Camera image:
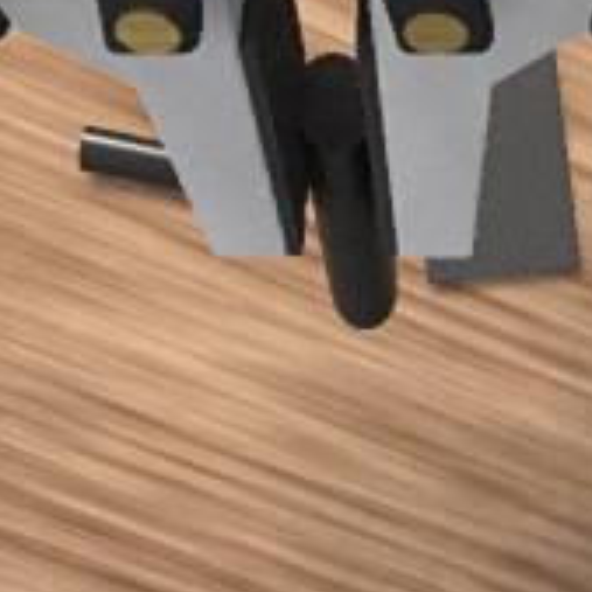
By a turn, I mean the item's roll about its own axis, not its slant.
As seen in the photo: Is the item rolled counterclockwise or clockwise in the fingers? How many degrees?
counterclockwise, 8 degrees
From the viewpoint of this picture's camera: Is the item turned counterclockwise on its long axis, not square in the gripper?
yes
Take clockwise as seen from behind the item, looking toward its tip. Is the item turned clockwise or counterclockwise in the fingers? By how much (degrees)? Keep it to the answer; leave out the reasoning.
counterclockwise, 8 degrees
